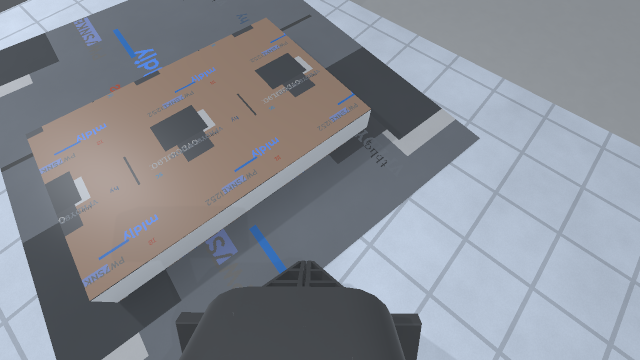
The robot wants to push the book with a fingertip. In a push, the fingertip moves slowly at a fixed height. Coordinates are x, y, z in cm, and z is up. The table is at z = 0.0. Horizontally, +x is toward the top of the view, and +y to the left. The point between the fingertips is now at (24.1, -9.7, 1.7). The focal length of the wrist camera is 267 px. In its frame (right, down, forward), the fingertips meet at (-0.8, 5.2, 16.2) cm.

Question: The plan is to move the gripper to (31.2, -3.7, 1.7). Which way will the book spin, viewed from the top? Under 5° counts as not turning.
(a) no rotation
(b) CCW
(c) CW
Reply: a
